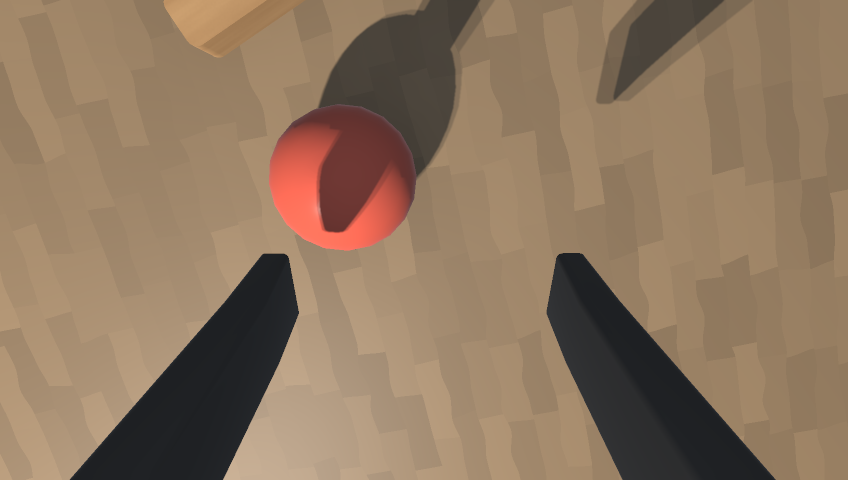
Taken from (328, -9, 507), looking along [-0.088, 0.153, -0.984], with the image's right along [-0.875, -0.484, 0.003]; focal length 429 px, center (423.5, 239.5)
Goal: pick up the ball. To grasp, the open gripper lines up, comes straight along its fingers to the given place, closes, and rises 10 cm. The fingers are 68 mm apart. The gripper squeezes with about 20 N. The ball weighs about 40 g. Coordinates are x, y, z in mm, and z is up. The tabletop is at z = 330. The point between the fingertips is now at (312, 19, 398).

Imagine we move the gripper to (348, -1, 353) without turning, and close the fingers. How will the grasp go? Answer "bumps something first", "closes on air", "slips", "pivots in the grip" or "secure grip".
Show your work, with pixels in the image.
Open fingertips: (264, 156) and (456, 156)
Their height above the table: 23 mm
Way in: clear.
The fingers overlap it by 30 mm from their tips.
Width at the pads: 50 mm
Once gripped, the pads press on it head-on.
Weight: about 40 g
Center of mass: (344, 179)
The pads can hold that.
Answer: secure grip
